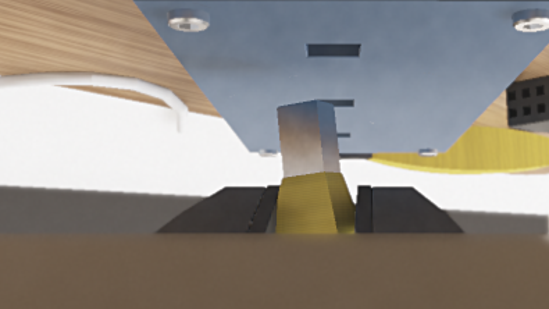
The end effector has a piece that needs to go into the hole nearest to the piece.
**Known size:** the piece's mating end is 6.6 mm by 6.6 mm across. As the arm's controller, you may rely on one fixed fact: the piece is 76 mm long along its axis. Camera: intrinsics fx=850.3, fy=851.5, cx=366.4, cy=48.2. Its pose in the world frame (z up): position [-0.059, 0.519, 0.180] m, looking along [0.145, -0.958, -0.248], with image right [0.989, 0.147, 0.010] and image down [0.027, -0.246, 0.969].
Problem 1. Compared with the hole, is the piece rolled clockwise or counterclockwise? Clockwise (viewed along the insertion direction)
counterclockwise

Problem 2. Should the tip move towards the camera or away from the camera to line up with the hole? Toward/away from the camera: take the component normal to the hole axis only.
towards

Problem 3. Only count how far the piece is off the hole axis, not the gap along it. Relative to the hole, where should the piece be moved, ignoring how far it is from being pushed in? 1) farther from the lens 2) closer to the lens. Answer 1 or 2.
2

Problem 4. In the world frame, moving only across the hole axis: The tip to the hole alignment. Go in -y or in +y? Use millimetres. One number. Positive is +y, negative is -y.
10.8

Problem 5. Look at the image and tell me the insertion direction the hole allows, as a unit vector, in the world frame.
[0.00, 0.00, -1.00]

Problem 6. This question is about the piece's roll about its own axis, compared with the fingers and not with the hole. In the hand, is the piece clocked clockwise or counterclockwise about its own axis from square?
counterclockwise

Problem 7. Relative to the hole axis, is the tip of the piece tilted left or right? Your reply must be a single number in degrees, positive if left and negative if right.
6

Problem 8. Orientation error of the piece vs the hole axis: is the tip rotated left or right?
left

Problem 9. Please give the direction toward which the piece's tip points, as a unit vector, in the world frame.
[-0.11, 0.01, -0.99]

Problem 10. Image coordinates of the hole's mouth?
(333, 51)

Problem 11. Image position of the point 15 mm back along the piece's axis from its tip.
(315, 204)

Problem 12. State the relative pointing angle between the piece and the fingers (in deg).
70°

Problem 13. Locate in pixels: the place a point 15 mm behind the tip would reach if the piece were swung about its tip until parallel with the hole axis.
(304, 204)
